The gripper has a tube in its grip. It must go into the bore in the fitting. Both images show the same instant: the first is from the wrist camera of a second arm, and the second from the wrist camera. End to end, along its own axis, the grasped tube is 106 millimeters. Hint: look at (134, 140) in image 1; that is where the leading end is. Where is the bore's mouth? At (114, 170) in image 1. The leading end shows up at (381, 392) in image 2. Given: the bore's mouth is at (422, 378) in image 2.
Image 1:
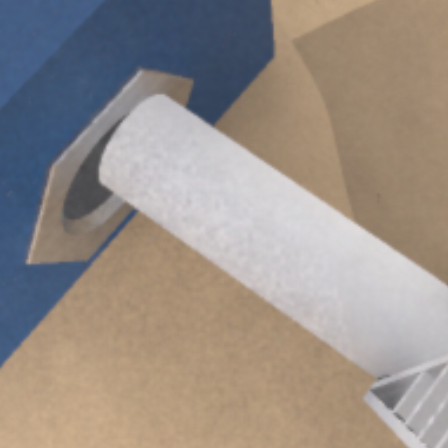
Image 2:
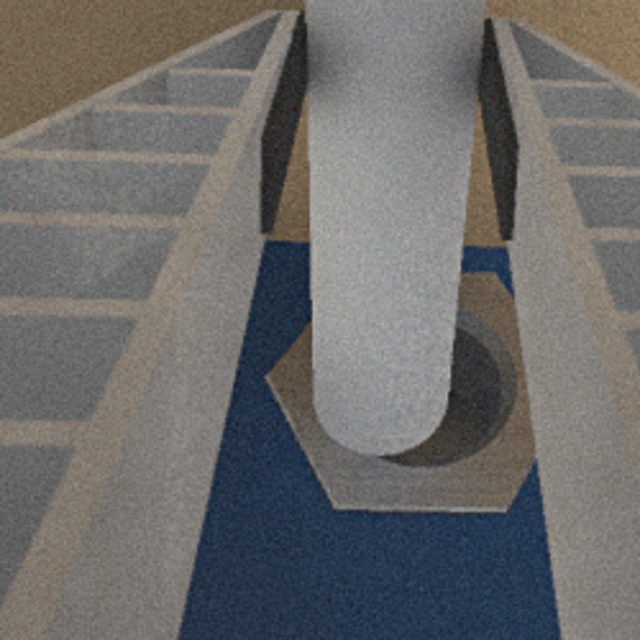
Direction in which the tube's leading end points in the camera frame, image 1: [-0.80, -0.51, 0.31]
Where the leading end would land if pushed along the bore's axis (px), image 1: (134, 139)
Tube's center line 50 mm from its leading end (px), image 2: (391, 139)
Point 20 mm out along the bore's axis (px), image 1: (204, 234)
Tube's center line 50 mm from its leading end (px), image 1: (371, 303)
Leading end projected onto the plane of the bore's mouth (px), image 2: (381, 393)
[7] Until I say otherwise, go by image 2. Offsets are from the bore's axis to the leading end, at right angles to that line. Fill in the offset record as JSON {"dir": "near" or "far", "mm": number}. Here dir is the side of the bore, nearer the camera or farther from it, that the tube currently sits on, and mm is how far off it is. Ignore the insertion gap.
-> {"dir": "near", "mm": 2.6}
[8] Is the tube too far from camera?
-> No
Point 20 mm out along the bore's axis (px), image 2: (429, 289)
